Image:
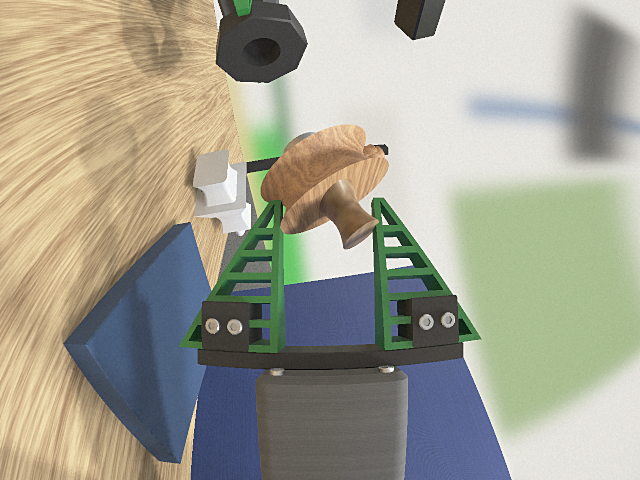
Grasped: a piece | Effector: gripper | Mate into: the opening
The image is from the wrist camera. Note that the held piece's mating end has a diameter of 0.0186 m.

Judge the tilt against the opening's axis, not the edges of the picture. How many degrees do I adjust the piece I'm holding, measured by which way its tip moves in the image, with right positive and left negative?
19°
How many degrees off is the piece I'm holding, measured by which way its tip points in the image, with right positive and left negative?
-19°
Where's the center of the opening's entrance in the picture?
[261, 52]
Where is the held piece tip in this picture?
[301, 146]
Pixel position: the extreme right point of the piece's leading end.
[319, 137]
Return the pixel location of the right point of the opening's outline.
[280, 49]
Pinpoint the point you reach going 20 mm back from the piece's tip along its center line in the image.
[325, 182]
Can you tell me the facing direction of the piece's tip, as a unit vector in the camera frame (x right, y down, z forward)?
[-0.51, -0.83, 0.20]
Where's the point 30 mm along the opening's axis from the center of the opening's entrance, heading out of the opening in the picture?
[266, 89]
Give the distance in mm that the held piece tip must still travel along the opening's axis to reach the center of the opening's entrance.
68.5 mm
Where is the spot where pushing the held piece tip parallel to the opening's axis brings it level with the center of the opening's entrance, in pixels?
[280, 47]
